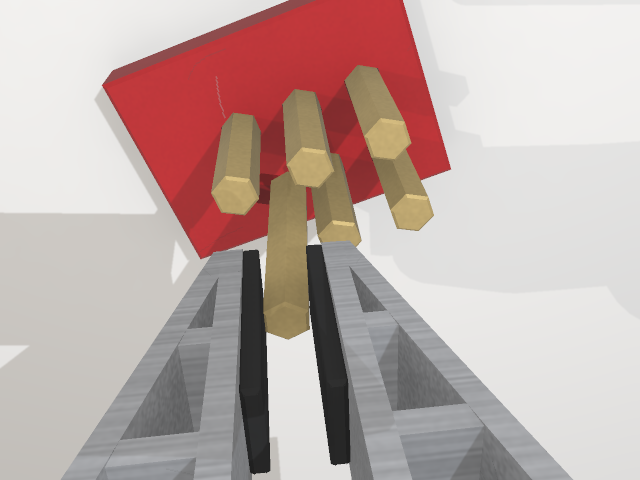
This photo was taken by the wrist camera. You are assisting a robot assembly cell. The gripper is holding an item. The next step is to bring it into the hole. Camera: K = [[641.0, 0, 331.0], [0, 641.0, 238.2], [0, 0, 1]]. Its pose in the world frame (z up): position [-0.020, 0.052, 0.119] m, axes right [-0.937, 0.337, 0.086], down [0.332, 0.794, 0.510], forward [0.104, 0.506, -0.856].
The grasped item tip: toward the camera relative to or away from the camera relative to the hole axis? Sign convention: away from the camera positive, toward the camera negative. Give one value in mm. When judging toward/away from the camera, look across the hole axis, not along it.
-4

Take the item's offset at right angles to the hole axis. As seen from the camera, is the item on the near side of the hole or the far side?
near

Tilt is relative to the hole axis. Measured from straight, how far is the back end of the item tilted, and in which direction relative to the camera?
5°, away from the camera

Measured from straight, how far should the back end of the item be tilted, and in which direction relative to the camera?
5°, toward the camera

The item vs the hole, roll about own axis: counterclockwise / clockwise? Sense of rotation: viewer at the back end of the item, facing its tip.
clockwise

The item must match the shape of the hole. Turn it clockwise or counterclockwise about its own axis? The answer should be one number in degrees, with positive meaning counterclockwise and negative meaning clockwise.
18

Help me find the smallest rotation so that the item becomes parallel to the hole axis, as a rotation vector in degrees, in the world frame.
[4, -4, 0]

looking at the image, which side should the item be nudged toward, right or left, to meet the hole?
left

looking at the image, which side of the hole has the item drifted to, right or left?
right

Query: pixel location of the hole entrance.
(268, 189)

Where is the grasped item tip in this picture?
(288, 187)

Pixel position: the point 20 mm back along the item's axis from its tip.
(287, 256)

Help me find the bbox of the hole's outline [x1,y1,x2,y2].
[250, 173, 286, 205]

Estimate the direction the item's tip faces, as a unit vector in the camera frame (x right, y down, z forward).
[-0.04, -0.59, 0.81]

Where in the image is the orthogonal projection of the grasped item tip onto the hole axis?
(268, 209)

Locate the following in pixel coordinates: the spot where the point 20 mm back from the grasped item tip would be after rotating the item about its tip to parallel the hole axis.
(292, 246)
